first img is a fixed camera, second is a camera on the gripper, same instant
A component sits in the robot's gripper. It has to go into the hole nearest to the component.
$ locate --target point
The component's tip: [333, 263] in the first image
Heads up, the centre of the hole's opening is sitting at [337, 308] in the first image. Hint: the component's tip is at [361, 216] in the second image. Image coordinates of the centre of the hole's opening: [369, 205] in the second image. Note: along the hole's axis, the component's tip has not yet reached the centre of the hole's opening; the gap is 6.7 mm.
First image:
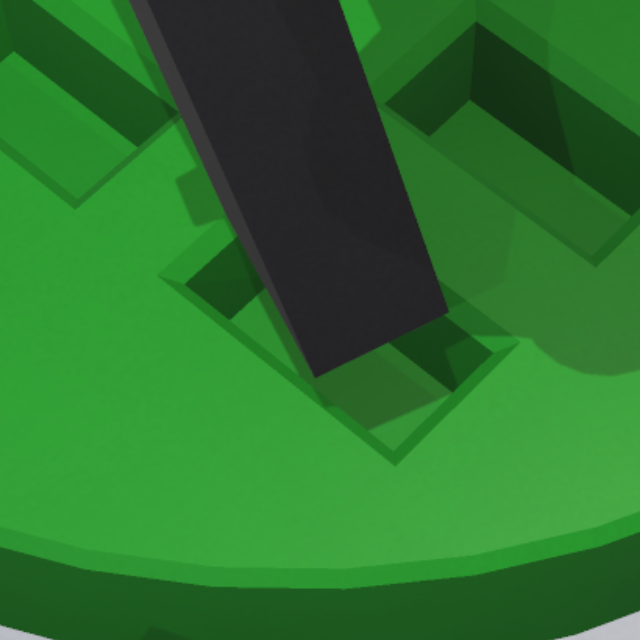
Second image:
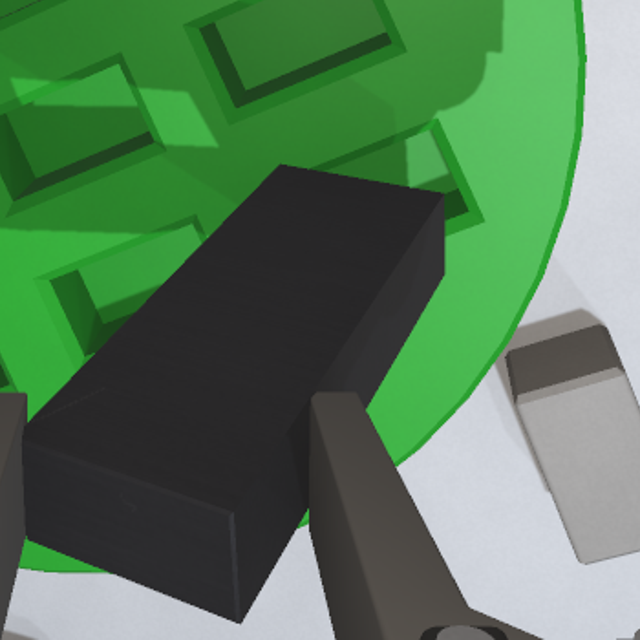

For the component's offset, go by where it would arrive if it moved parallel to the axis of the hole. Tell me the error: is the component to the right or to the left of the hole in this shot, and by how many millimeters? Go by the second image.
To the left, 1.3 millimeters
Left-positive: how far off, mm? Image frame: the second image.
1.3 mm
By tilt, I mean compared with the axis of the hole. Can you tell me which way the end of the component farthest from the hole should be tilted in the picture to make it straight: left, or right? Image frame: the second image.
Right
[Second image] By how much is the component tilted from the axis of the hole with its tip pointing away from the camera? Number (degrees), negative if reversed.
-11
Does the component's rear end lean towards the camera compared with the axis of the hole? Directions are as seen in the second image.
no
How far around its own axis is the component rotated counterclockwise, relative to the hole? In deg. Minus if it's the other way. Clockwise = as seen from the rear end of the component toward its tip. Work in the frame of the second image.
-25
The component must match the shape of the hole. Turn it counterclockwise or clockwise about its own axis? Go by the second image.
counterclockwise
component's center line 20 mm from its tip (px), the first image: [273, 117]
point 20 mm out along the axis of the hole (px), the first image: [335, 199]
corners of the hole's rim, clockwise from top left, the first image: [182, 274], [284, 182], [494, 343], [393, 442]
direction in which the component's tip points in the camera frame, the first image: [0.28, 0.60, 0.75]
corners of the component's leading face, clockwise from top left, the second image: [280, 162], [445, 192], [445, 272], [284, 238]
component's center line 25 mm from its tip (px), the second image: [304, 290]
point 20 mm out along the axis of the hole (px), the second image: [367, 245]
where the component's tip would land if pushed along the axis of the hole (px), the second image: [362, 203]
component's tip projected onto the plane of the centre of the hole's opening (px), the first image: [334, 298]
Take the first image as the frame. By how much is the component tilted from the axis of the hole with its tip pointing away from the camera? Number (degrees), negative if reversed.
-14
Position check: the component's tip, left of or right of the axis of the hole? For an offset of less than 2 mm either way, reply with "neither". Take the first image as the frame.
neither
